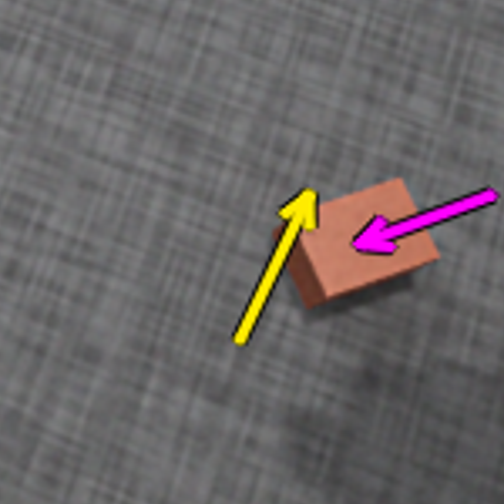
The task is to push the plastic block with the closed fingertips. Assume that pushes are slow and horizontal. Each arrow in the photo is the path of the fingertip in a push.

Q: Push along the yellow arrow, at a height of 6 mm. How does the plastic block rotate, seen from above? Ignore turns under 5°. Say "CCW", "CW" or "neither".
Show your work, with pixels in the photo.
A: The push goes from (239, 339) to (308, 195).
In the photo, it goes mostly up.
The center of mass is at (353, 244). Projected to the push's height, it's at (348, 247).
The push's line passes left of the center of mass.
Pushing up, left of the center of mass, turns it clockwise.
Answer: CW
